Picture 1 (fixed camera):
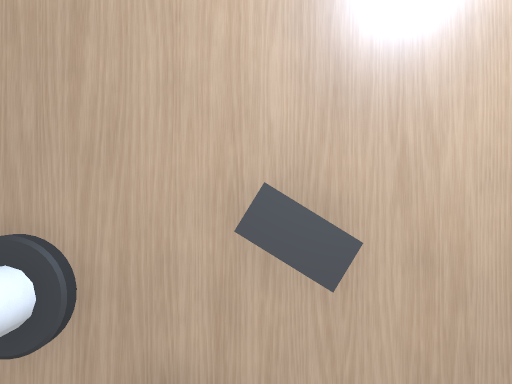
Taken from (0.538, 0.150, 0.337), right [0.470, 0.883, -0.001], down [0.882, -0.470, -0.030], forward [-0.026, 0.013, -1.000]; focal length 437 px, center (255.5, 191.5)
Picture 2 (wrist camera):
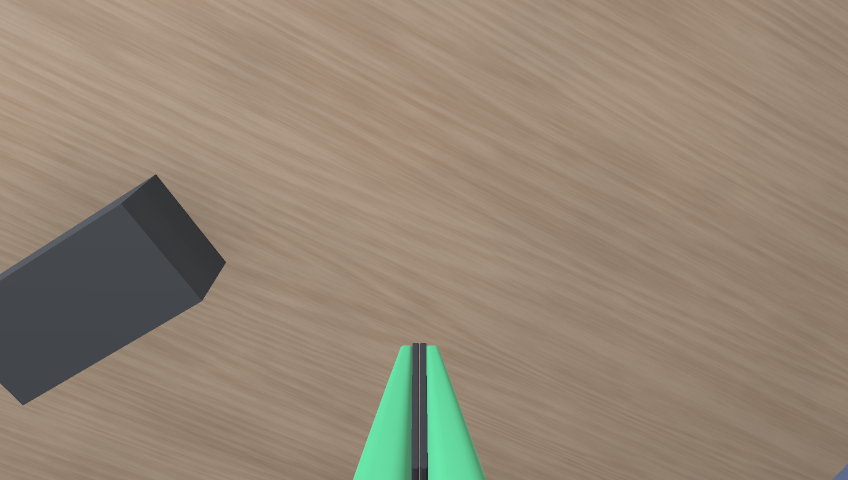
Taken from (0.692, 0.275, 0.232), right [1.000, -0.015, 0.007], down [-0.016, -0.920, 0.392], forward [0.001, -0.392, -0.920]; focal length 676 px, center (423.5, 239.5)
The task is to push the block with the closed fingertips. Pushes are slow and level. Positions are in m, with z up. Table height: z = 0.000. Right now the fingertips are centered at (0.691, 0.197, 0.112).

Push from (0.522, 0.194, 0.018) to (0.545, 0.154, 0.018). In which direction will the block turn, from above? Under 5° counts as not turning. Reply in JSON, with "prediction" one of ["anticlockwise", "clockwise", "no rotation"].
{"prediction": "anticlockwise"}
